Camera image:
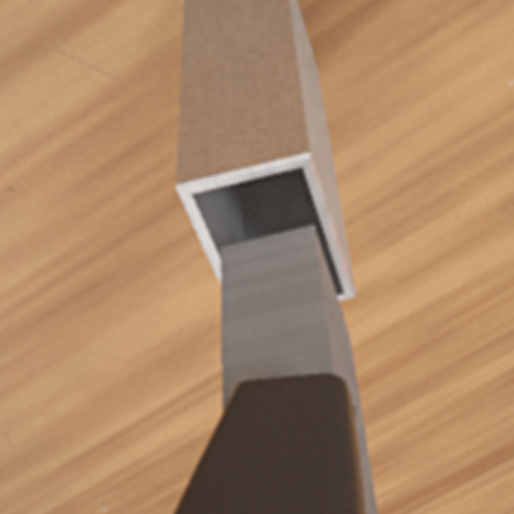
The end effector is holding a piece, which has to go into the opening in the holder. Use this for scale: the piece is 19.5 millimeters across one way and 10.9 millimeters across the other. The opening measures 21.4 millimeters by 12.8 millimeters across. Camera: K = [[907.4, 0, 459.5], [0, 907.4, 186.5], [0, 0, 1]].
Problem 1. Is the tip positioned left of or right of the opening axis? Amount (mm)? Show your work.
Tip at (288, 289), opening at (273, 247)
Gap along the axis ≈ 2.1 mm
Pushed straight in, it lands at (287, 277)
Its miss has a component of 11.7 px right
Scale that way ≈ 8.37 px/mm
Offset = 11.7 / 8.37 = 1.4 mm
Final answer: 1.4 mm right
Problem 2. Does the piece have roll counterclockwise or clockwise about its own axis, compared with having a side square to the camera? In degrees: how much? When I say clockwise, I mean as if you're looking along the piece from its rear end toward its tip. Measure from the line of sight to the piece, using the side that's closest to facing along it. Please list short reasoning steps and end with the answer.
Across its tip, its midline runs from (250, 298) to (326, 280)
Square to the camera, that would run from (249, 293) to (327, 285)
So it's rolled about 11° counterclockwise
Final answer: 11° counterclockwise
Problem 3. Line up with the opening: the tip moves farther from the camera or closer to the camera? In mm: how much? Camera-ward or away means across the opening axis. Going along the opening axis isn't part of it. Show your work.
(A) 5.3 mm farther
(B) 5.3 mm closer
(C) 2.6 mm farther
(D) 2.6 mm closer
Tip at (288, 289), opening at (273, 247)
Gap along the axis ≈ 2.1 mm
Pushed straight in, it lands at (287, 277)
Its miss has a component of 31.8 px farther from the camera
Scale that way ≈ 6.01 px/mm
Offset = 31.8 / 6.01 = 5.3 mm
Final answer: B
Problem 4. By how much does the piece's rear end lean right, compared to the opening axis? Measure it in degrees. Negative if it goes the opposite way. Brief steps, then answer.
Tip at (288, 289)
10 mm back along its center line: (294, 351)
If it were straight, that would be at (294, 351)
The difference has a component of 0.0 px right
At about 8.95 px/mm, that's 0.0 / 8.95 = 0.0 mm
Its rear end leans asin(0.0 / 10) = 0° that way
Final answer: 0
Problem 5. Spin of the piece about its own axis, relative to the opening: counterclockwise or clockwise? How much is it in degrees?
0°
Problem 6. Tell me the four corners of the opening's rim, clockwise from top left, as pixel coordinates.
(190, 193), (302, 166), (345, 293), (246, 319)
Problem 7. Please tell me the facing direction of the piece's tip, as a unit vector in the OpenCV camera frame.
[-0.21, -0.62, 0.76]
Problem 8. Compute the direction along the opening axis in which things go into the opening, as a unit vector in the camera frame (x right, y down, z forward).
[-0.21, -0.62, 0.76]
